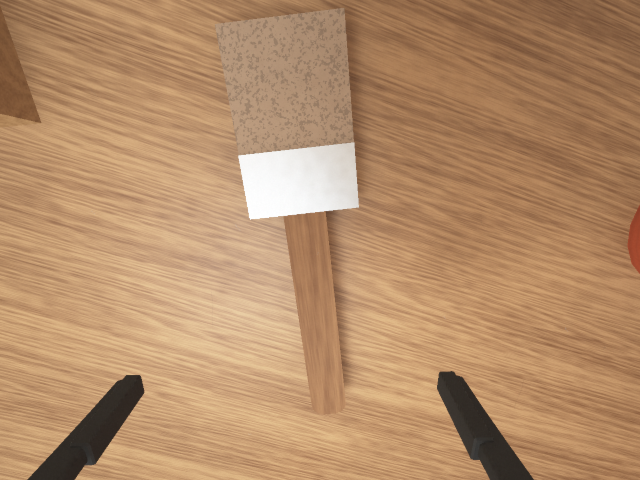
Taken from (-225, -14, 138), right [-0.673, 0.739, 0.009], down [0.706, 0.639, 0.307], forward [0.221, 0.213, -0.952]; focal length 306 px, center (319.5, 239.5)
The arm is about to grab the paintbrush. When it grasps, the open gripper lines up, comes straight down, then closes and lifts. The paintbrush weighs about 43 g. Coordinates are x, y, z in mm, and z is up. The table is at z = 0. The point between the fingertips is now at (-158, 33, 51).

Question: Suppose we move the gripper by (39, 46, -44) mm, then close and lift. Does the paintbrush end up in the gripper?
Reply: No
